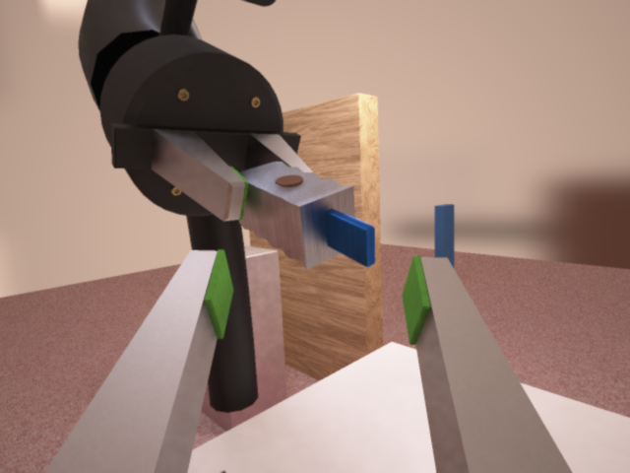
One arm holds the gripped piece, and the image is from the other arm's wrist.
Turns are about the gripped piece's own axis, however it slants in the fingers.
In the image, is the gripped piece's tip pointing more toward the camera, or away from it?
Toward
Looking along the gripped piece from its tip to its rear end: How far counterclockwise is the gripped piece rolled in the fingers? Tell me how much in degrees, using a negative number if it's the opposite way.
14.0
